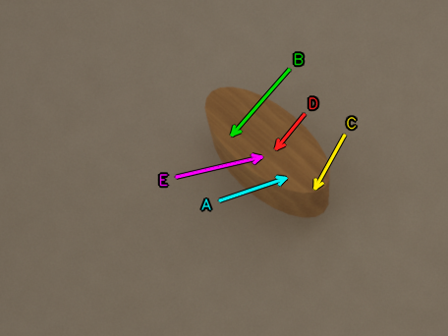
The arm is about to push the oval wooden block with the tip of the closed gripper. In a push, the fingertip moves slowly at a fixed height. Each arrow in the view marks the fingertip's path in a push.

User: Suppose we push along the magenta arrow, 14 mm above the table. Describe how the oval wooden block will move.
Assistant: It slides along with almost no turn.
